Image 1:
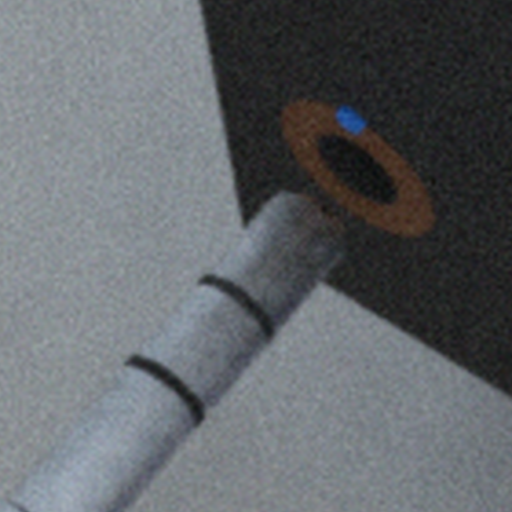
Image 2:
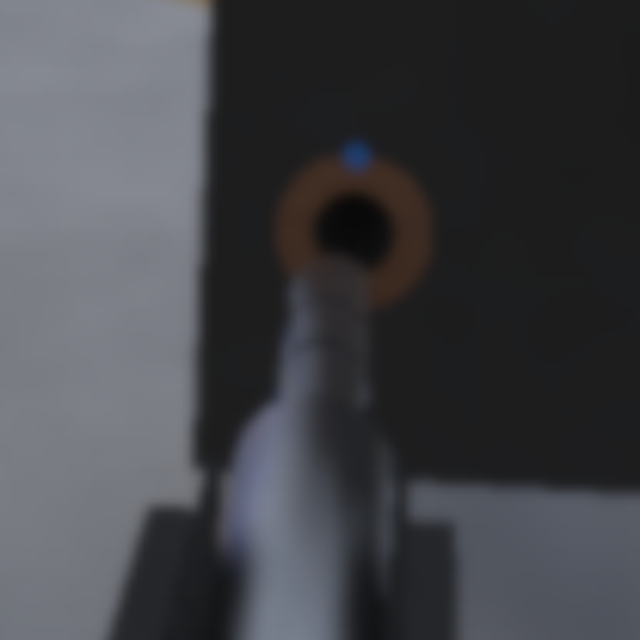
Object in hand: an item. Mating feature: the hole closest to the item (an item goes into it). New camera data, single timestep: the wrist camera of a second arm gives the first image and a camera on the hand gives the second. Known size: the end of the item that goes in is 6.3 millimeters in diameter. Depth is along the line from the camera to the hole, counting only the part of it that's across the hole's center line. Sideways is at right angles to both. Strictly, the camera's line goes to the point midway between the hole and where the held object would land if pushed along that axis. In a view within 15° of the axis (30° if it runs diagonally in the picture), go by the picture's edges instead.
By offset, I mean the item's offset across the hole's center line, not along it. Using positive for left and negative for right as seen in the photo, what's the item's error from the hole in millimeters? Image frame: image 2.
+1.1 mm
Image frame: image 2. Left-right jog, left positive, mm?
-1.1 mm
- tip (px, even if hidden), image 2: [332, 289]
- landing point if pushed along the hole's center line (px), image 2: [334, 272]
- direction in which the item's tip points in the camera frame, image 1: [0.52, -0.66, 0.54]
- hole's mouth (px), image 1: [357, 169]
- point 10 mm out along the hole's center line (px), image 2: [347, 287]
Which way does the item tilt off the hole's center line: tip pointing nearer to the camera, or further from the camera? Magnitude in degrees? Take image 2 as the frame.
3° further
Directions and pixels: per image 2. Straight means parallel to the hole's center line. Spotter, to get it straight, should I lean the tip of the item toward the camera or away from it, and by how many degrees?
Toward the camera, 3°
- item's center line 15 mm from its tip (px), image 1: [181, 372]
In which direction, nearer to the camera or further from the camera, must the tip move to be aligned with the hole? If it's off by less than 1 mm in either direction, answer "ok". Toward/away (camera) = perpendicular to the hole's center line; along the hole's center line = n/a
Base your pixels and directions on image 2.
nearer
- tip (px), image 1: [317, 216]
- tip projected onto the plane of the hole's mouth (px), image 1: [343, 185]
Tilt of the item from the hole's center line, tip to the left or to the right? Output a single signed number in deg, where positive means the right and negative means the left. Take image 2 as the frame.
-1
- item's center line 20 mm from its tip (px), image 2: [320, 404]
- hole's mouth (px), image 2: [353, 232]
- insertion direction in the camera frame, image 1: [0.54, -0.68, 0.49]
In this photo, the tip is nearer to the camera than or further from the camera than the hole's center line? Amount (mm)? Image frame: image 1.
3.7 mm further
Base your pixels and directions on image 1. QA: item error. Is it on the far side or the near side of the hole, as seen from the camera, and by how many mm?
Far side, 3.7 mm
